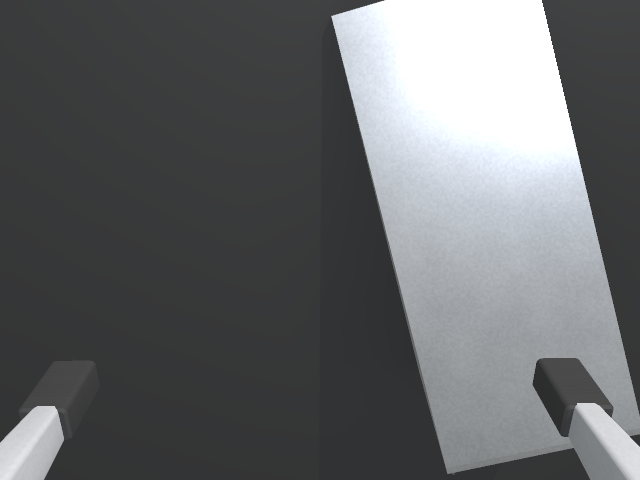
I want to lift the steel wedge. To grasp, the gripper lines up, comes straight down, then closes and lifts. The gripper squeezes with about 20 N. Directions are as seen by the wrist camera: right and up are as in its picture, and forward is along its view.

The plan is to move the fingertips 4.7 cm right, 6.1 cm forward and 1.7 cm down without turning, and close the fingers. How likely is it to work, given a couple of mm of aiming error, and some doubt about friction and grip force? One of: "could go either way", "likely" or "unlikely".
unlikely

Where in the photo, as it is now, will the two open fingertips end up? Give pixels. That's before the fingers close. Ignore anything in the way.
[324, 382] and [609, 381]
